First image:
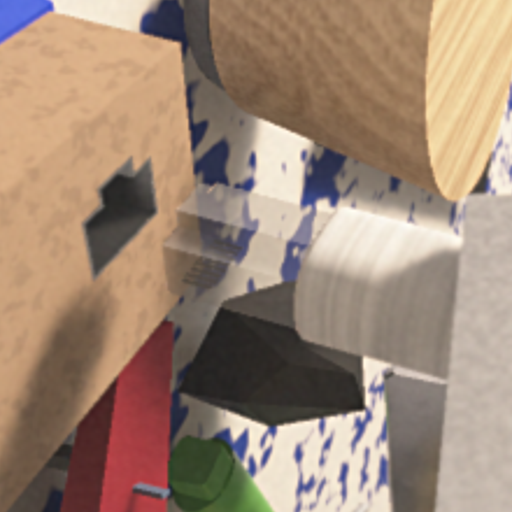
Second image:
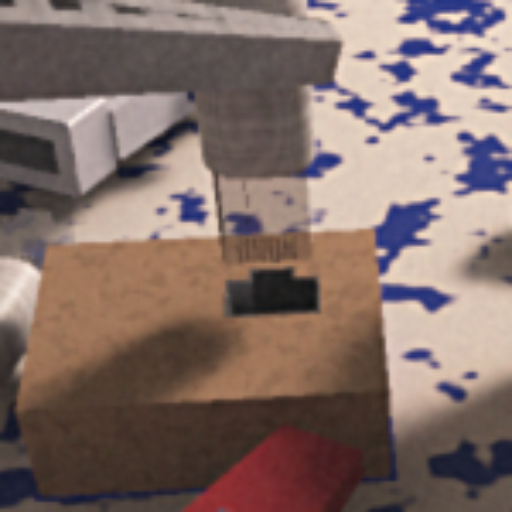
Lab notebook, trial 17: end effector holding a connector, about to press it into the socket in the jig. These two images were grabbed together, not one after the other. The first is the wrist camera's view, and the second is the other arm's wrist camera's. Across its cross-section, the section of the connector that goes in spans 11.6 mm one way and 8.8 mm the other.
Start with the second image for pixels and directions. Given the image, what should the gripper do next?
It's lined up and straight, so slide it straight in.
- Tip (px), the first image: (191, 235)
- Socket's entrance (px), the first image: (122, 217)
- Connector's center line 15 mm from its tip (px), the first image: (320, 271)
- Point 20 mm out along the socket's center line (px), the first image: (291, 264)
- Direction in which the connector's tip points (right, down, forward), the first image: [-0.96, -0.25, 0.12]
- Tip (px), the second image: (268, 248)
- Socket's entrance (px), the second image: (272, 296)
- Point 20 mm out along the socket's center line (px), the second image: (260, 174)
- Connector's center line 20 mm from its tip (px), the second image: (256, 117)
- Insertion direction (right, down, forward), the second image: [0.00, 0.71, 0.70]
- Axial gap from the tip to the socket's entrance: 8.2 mm
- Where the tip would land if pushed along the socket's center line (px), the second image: (272, 296)
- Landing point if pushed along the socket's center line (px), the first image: (122, 216)
